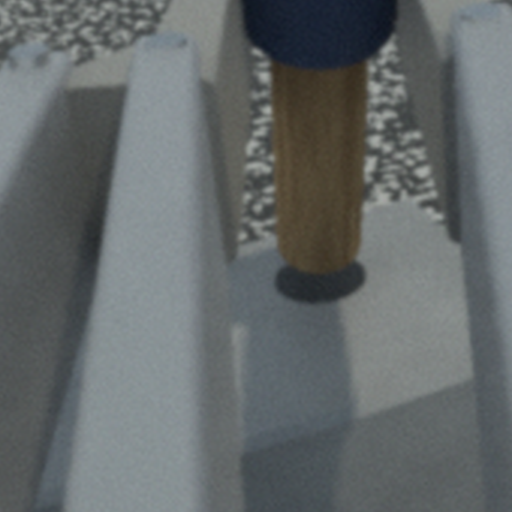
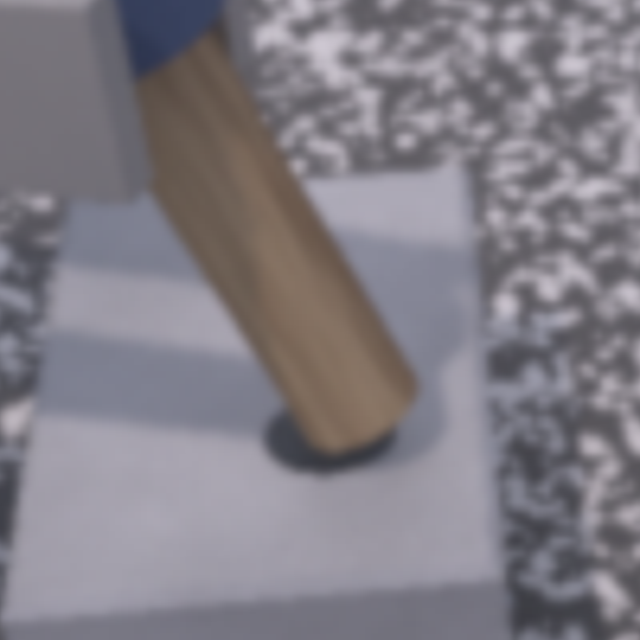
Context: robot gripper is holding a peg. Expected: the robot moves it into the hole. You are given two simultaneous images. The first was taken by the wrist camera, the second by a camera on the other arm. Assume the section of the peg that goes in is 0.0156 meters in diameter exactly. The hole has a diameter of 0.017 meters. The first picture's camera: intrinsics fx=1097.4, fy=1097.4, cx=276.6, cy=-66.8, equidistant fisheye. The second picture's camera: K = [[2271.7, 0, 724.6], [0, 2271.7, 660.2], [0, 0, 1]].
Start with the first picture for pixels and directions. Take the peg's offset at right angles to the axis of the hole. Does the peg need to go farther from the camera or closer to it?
Closer to the camera, by 5.0 mm.
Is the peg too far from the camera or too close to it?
Too far from the camera, by 5.0 mm.
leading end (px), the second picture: (363, 408)
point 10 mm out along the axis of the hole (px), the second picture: (320, 368)
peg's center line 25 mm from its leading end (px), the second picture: (263, 247)
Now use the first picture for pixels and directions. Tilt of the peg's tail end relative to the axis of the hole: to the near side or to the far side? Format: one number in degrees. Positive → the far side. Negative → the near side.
-21
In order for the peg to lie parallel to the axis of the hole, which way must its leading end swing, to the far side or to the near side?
near side
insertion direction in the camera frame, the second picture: [0.00, 0.73, 0.69]
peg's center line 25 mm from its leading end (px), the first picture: (319, 148)
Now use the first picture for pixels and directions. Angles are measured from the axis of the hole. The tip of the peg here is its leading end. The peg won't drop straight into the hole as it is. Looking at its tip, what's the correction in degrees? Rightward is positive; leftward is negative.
+4°
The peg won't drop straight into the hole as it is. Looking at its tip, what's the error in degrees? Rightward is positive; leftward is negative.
-4°
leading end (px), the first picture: (318, 240)
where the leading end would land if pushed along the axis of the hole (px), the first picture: (321, 263)
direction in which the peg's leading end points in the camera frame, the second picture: [0.37, 0.68, 0.63]
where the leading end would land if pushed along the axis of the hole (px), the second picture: (367, 440)
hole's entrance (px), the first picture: (320, 277)
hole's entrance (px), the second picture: (330, 433)
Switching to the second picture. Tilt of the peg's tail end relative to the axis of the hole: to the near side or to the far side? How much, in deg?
5° to the far side
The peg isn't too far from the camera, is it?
No, it isn't.
